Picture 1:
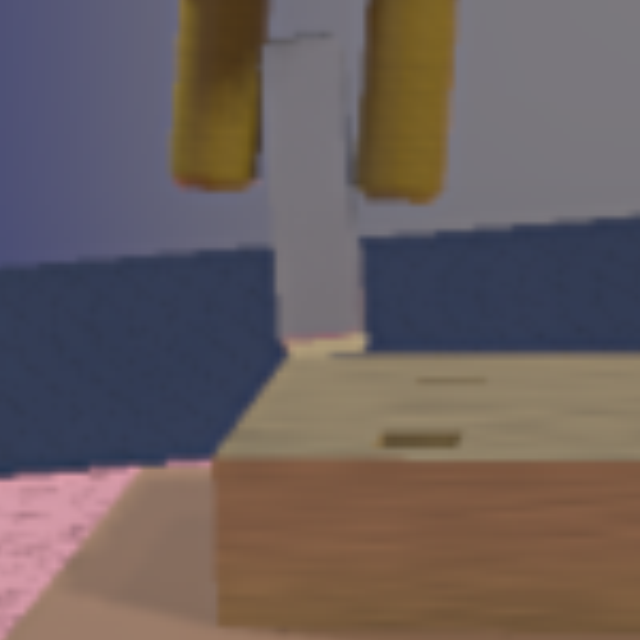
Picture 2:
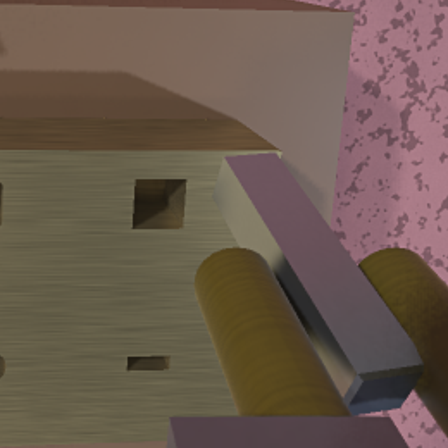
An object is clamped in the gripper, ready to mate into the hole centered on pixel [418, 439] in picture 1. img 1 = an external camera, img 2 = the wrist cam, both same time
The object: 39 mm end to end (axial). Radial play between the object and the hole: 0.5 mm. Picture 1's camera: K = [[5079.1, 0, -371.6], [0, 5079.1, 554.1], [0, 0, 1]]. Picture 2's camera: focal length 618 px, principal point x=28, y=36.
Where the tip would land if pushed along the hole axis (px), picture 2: x=211, y=145
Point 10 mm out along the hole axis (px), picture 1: x=416, y=361
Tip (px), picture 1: x=324, y=346

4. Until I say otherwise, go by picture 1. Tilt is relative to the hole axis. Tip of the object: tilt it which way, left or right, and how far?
3° to the left

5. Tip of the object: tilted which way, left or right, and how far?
3° to the right

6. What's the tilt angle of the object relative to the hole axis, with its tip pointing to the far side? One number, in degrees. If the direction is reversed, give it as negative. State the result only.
-24
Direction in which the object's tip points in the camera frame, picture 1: [0.05, 0.98, -0.18]
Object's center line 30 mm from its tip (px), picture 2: x=341, y=331
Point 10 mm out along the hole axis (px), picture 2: x=174, y=227
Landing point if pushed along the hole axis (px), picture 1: x=327, y=460
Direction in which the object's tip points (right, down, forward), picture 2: [-0.16, -0.53, 0.83]
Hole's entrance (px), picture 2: x=159, y=204

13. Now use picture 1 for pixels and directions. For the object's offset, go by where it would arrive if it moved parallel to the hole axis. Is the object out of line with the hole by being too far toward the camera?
Yes

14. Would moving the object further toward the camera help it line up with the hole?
No
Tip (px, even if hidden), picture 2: x=241, y=172

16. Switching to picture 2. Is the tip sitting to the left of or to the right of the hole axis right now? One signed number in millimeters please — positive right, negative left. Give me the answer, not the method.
10.1

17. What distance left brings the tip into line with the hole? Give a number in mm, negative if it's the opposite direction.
10.1

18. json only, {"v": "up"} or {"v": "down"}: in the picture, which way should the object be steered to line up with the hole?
{"v": "down"}
